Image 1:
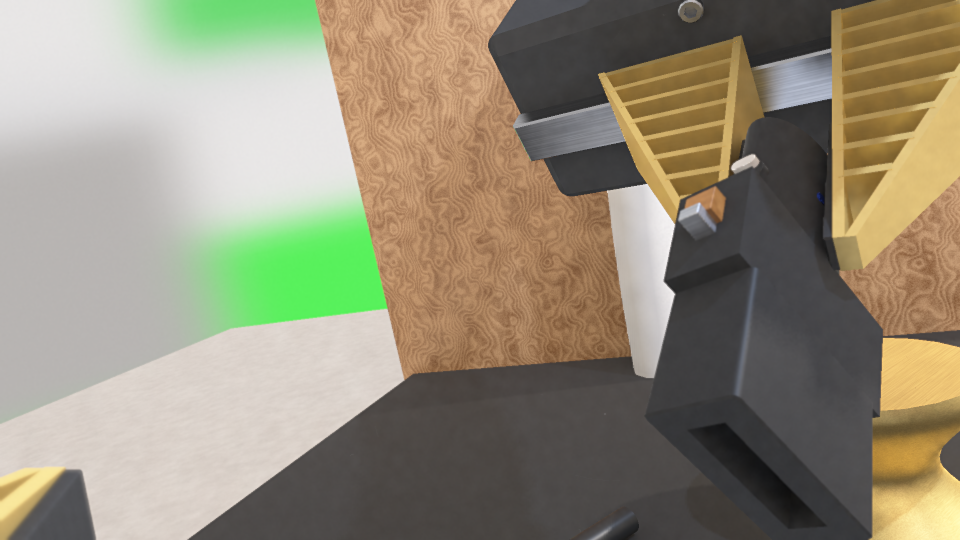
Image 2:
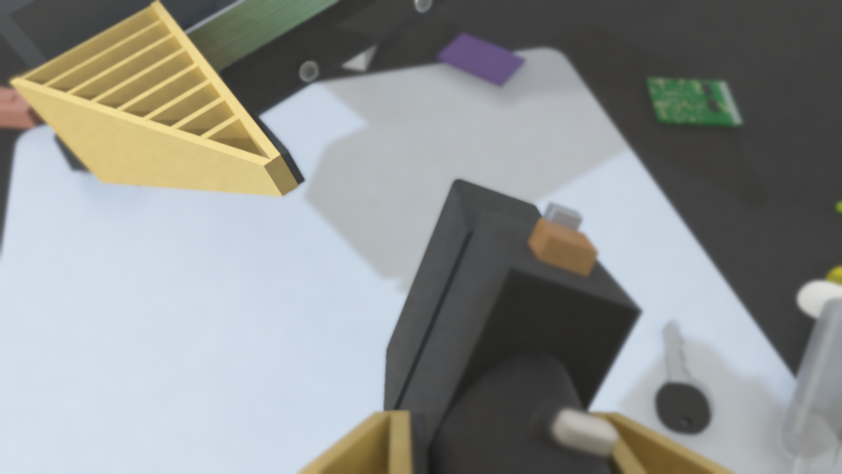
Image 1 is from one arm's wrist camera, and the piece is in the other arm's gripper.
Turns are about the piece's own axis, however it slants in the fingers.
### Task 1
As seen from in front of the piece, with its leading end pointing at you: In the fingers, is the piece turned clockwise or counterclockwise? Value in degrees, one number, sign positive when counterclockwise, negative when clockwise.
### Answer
19
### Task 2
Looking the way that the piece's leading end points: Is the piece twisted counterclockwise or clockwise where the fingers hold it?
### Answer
clockwise
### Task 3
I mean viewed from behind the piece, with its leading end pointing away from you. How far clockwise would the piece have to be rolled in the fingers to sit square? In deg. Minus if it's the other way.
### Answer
-19
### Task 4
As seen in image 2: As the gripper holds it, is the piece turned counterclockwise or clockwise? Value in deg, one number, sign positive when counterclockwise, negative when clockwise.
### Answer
-19
